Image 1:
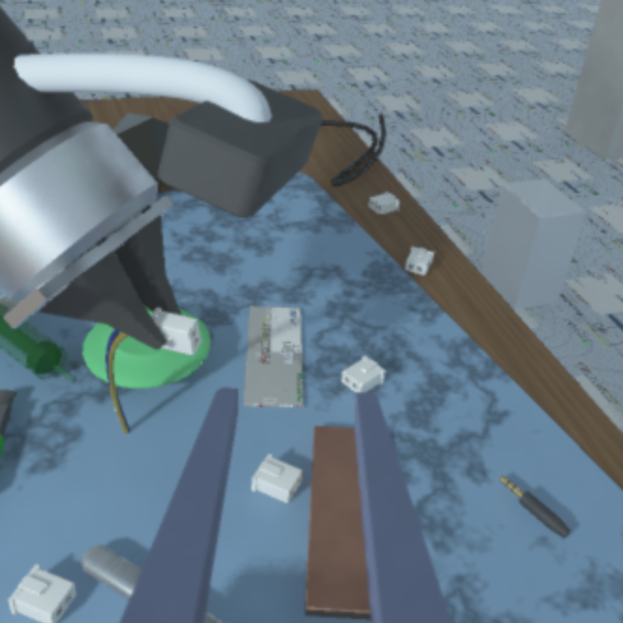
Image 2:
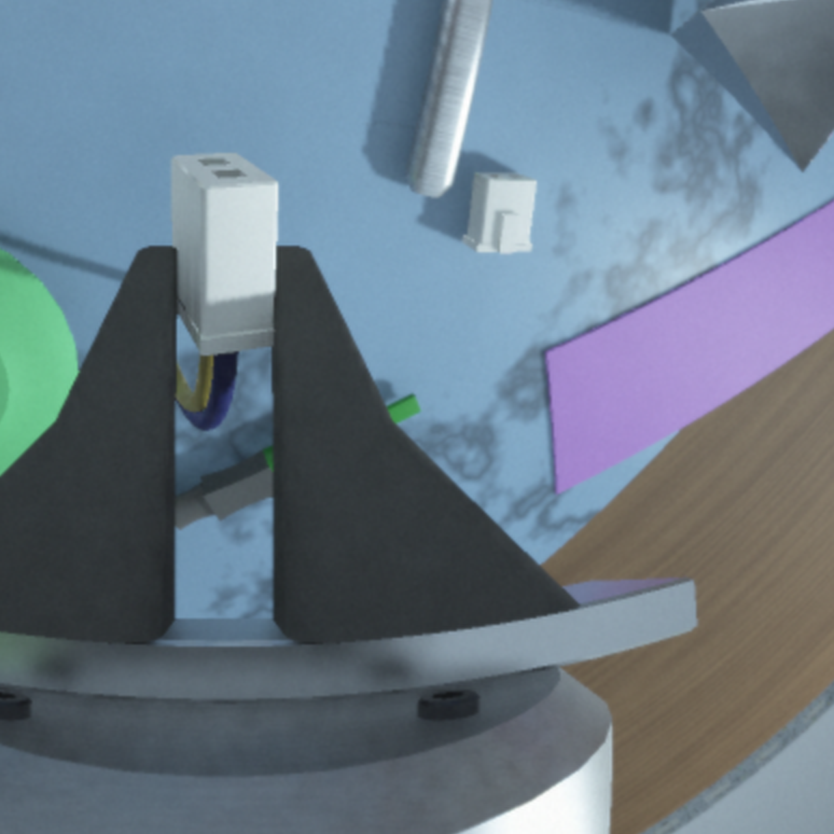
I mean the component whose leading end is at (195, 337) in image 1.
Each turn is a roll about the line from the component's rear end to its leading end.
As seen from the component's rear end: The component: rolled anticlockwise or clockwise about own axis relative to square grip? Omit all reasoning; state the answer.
clockwise
